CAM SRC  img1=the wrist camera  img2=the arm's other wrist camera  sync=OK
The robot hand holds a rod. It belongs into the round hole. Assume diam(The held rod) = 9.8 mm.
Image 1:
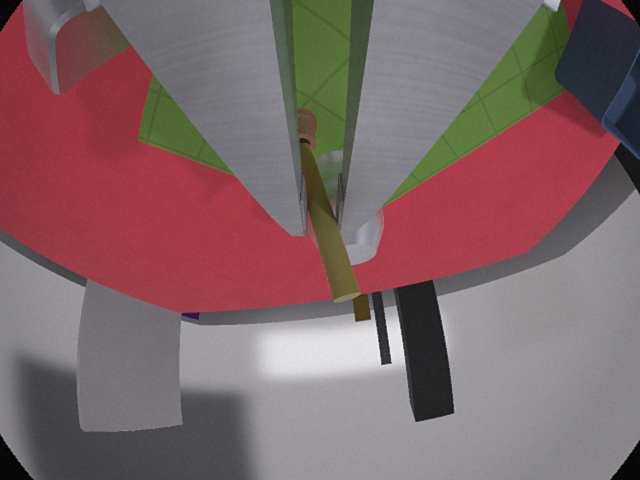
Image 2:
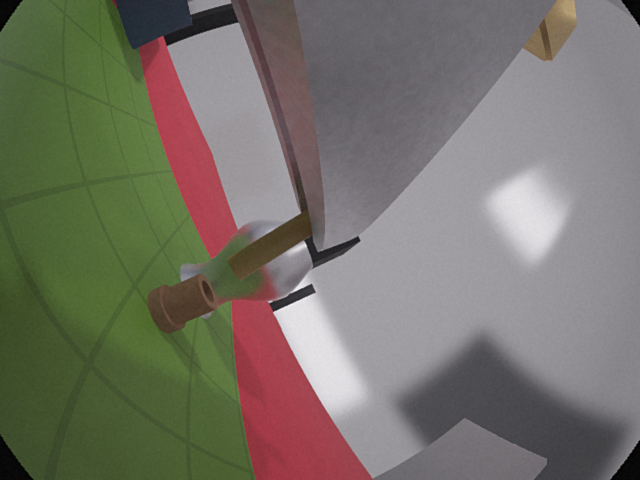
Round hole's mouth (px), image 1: (301, 144)
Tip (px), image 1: (301, 150)
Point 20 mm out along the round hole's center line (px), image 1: (302, 168)
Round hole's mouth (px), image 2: (208, 291)
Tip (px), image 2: (233, 269)
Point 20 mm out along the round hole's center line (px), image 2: (250, 273)
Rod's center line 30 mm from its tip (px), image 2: (299, 228)
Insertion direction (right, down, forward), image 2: [-0.89, 0.39, -0.22]
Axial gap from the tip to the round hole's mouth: 15 mm
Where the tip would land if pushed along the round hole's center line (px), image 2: (198, 285)
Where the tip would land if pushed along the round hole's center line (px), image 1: (300, 132)
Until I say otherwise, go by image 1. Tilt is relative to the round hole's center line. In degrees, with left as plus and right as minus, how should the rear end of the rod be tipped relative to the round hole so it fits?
+9.8°
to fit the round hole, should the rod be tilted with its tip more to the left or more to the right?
right
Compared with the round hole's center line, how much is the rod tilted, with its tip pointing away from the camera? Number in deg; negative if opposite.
0.0
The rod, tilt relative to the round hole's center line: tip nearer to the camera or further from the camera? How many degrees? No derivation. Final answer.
0.0°
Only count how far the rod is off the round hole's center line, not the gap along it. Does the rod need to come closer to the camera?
No.
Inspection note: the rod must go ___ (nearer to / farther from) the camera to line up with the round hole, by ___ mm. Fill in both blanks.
Farther from, 9 mm
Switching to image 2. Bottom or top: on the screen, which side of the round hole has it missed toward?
top
